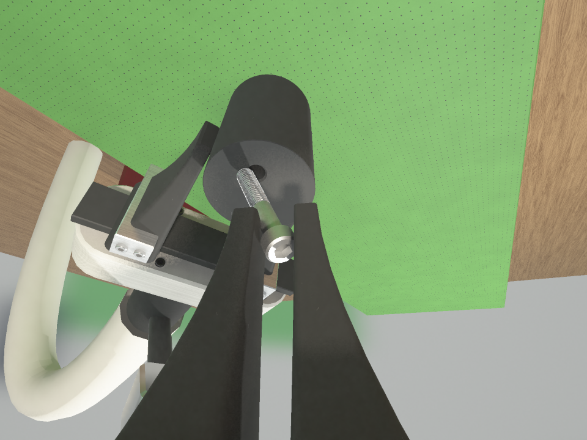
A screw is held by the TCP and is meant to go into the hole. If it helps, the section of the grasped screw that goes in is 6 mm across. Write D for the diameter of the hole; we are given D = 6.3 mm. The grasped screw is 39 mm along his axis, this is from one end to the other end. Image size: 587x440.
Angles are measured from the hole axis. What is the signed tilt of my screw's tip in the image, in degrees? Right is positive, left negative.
-20.2°
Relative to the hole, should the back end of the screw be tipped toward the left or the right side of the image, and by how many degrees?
Toward the left side, 20.2 degrees
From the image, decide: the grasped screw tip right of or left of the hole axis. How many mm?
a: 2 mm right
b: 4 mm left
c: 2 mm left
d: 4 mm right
b
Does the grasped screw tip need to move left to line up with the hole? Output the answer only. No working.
no
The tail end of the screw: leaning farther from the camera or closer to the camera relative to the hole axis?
closer
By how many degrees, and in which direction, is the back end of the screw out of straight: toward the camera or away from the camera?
8.2°, toward the camera
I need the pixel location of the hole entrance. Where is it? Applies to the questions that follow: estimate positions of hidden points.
(256, 173)
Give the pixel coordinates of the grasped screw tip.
(244, 175)
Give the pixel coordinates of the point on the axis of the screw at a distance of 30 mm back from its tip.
(272, 229)
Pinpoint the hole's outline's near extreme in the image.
(257, 166)
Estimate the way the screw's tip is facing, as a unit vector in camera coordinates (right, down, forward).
[-0.36, -0.60, 0.72]
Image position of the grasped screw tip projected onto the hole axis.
(255, 176)
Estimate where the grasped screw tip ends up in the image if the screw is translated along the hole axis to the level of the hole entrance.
(245, 172)
